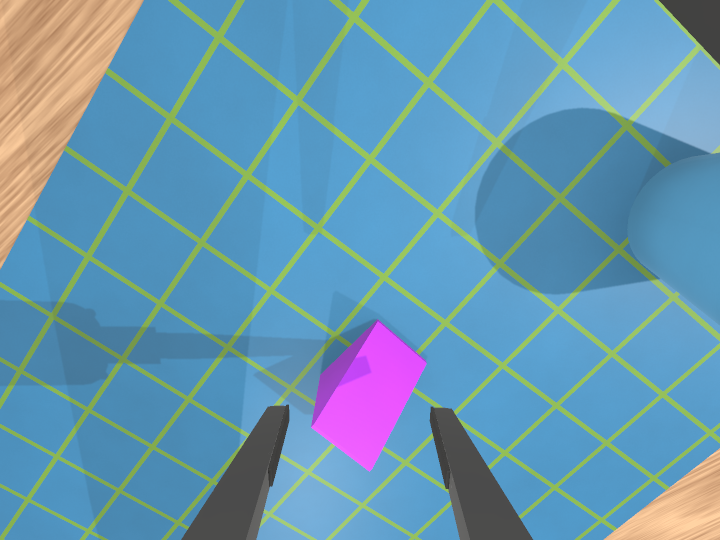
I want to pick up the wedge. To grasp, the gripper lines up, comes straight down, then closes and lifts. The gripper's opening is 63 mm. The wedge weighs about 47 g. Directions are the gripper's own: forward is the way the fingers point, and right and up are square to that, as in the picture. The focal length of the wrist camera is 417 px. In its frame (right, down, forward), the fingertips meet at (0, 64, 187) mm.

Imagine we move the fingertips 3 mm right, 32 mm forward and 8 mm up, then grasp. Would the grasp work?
No.

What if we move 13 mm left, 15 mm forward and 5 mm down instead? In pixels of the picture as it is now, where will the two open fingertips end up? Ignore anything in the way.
(267, 401) and (397, 402)

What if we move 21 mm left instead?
(241, 411) and (382, 413)

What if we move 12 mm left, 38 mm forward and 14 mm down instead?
(279, 389) and (394, 391)
